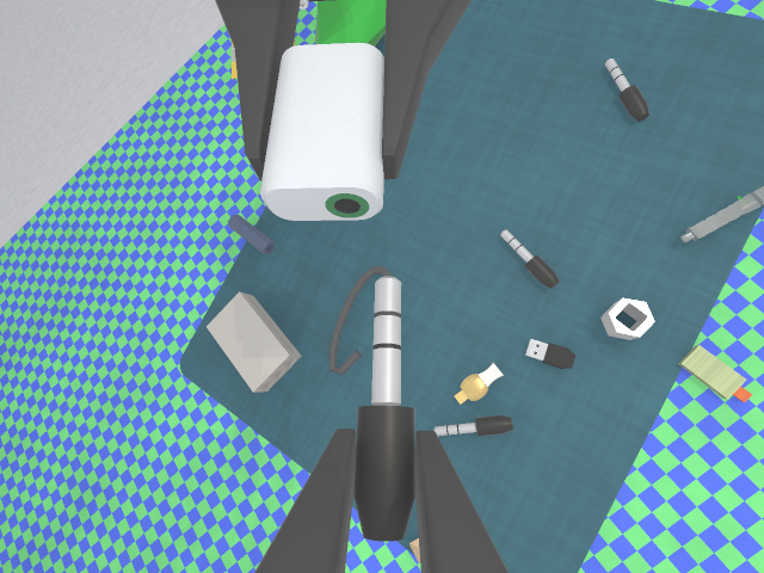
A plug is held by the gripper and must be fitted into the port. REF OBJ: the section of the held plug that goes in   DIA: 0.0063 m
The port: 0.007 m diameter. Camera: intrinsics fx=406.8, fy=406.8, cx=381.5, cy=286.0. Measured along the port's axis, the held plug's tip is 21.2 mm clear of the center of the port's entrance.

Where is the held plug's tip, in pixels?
(388,279)
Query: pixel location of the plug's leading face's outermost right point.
(397,280)
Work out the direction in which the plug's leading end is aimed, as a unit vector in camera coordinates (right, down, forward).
[0.02, -0.93, 0.37]
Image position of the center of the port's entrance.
(347,206)
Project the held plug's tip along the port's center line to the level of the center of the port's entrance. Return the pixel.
(389,204)
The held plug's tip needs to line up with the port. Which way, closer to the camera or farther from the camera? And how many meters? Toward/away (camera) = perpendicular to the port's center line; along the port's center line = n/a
0.002 m farther
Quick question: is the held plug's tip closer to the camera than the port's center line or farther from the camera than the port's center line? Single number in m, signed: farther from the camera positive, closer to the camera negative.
-0.002
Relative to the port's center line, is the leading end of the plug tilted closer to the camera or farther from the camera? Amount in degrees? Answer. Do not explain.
0.0°
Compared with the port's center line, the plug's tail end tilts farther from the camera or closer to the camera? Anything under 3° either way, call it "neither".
neither
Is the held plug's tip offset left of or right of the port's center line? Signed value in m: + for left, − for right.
-0.011
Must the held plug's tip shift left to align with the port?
yes
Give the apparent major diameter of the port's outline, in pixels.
27
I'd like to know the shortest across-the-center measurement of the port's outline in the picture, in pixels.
15
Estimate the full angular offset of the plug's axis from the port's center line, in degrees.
0.0
